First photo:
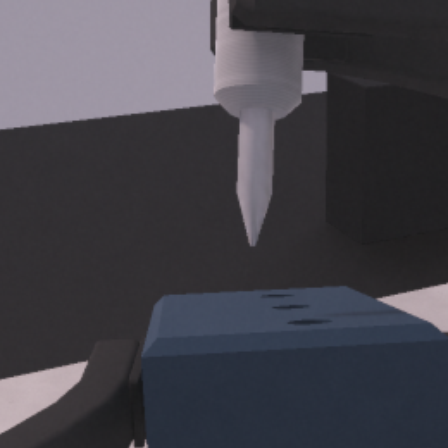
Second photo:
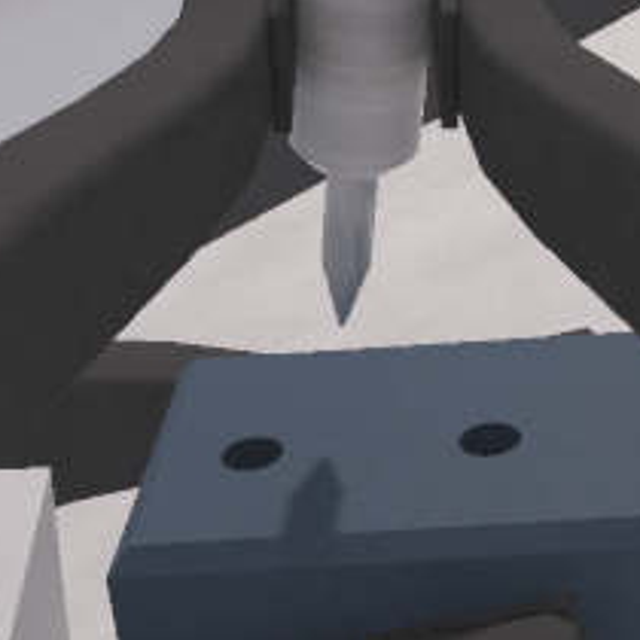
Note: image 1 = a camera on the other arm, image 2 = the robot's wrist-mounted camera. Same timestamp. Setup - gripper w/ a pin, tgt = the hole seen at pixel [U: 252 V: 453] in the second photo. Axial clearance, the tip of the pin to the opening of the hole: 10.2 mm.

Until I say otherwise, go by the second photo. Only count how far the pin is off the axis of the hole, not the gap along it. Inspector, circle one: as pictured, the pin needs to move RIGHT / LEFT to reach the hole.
Left
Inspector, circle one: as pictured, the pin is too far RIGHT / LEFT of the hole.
Right
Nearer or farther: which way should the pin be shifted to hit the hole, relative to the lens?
Nearer
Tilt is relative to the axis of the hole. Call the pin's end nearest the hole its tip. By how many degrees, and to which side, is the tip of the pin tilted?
9° to the left
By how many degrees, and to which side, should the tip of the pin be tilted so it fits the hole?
9° to the right
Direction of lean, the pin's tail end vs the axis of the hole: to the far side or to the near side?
near side
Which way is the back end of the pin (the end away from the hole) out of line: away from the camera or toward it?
Toward it
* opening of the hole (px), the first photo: (309, 321)
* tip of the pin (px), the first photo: (252, 245)
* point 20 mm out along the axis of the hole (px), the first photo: (303, 169)
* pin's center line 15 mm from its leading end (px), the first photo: (256, 139)
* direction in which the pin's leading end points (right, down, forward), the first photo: [-0.03, 1.00, -0.04]
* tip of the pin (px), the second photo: (341, 324)
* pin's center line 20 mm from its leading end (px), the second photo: (354, 147)
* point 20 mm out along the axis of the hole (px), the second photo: (224, 270)
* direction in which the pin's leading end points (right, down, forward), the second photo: [-0.10, 0.89, 0.45]
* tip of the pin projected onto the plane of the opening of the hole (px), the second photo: (353, 413)
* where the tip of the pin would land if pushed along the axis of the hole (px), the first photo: (256, 317)
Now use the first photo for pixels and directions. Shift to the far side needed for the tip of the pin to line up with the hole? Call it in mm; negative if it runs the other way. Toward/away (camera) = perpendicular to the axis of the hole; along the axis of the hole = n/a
-8.7
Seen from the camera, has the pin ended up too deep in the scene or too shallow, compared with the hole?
Too deep
